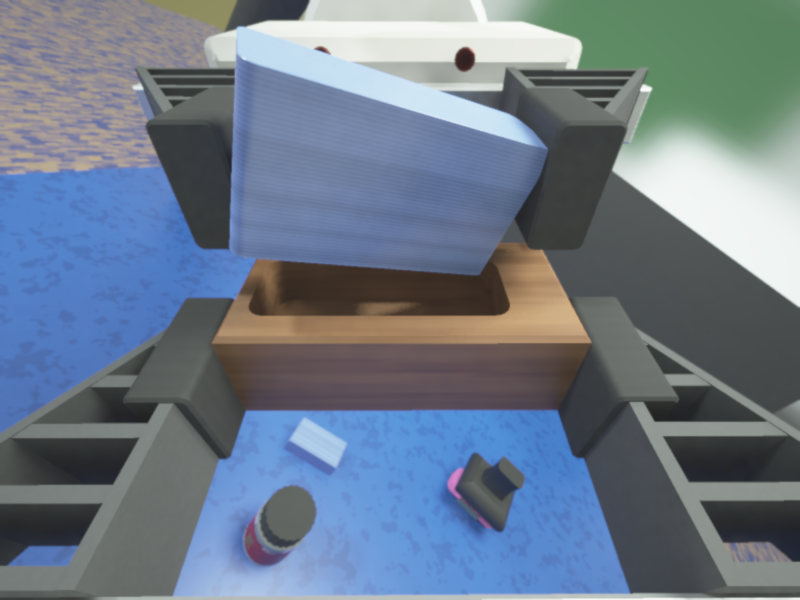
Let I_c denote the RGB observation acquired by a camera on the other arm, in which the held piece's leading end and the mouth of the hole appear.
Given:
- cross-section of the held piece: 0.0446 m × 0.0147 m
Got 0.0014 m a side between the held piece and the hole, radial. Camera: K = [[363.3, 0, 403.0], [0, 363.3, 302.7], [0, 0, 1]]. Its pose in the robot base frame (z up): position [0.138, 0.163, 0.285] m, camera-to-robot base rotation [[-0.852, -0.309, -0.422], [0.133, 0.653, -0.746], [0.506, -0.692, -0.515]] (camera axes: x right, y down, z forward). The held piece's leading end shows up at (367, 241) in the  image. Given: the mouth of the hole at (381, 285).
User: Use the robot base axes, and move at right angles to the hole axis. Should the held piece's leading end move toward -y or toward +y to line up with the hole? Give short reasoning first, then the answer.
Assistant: Move to the right ≈ 2.1 mm, along [-0.86, 0.04, 0.51]
Move further from the camera ≈ -1.8 mm, along [-0.03, -1.00, 0.02]
y: 2.1 × 0.04 + -1.8 × -1.0 = 1.9 mm
=> +y
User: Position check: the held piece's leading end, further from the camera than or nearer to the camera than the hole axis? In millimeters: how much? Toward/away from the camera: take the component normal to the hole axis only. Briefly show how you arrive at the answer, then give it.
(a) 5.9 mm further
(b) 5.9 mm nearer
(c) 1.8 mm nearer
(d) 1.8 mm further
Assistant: Leading end at (367, 241), hole at (381, 285)
Gap along the axis ≈ 8.7 mm
Pushed straight in, it lands at (370, 280)
Its miss has a component of 5.7 px further from the camera
Scale that way ≈ 3.16 px/mm
Offset = 5.7 / 3.16 = 1.8 mm
=> d
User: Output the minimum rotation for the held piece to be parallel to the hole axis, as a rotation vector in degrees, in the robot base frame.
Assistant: [3, 19, -2]
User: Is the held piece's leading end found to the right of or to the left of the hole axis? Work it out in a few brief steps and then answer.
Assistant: Leading end at (367, 241), hole at (381, 285)
Gap along the axis ≈ 8.7 mm
Pushed straight in, it lands at (370, 280)
Its miss has a component of 10.7 px to the left
Scale that way ≈ 5.16 px/mm
Offset = 10.7 / 5.16 = 2.1 mm
=> left
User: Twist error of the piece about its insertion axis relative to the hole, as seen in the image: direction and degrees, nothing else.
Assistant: counterclockwise 18°
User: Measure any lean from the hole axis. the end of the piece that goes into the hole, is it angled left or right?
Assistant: left
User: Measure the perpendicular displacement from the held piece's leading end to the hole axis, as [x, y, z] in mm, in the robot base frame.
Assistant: [-1.7, 1.9, 1.0]
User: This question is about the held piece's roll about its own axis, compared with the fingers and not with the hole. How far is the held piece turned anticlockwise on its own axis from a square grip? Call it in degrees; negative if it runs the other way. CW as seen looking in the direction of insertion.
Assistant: 18
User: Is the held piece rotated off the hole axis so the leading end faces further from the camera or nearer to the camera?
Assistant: further
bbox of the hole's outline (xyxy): [243, 259, 514, 316]
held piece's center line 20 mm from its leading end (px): (404, 130)
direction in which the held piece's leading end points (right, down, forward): [-0.33, 0.70, 0.63]
